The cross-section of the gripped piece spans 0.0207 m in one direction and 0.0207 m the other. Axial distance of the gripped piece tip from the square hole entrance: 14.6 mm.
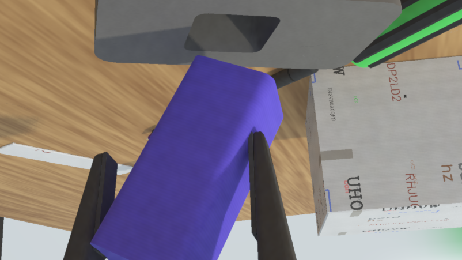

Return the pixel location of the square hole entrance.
(230, 34)

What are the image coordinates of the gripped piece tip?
(240, 88)

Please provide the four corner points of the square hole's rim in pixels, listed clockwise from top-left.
(196, 12), (283, 17), (258, 53), (181, 50)

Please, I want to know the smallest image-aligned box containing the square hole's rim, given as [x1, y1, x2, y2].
[181, 12, 283, 53]

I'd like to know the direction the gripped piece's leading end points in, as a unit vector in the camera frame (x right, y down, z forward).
[0.43, -0.80, 0.41]

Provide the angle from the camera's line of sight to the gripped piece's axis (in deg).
64°

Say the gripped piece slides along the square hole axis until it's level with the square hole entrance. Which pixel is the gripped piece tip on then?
(235, 33)

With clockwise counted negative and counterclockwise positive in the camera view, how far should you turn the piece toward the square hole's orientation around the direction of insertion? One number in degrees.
-27°

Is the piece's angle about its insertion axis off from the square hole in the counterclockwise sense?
Yes.

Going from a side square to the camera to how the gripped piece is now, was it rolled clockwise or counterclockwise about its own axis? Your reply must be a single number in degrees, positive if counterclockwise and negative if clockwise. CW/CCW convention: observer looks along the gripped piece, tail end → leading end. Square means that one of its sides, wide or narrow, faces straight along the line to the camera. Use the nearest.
+24

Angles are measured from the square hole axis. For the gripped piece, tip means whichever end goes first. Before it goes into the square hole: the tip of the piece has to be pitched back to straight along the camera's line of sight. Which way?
Toward the lens
